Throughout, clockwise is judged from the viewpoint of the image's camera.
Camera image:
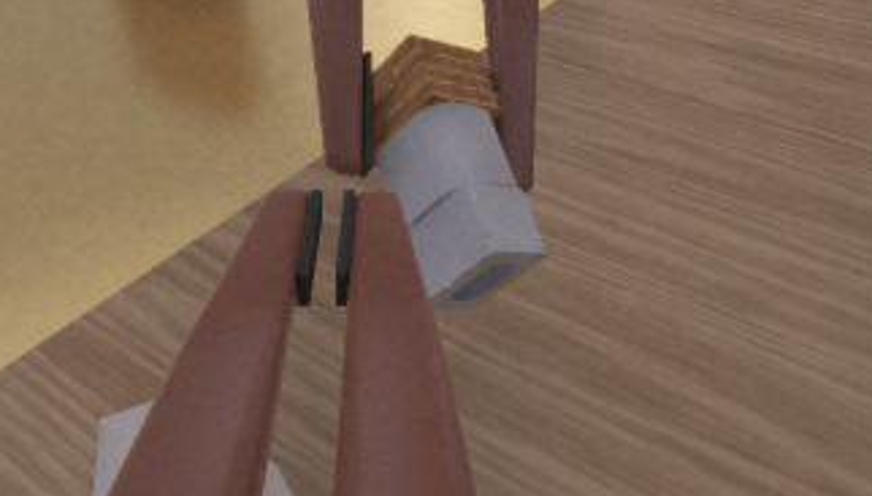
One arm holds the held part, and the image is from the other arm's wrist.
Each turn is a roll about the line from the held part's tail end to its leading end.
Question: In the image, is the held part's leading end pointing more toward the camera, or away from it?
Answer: Toward

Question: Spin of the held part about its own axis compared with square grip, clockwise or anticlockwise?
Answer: Clockwise
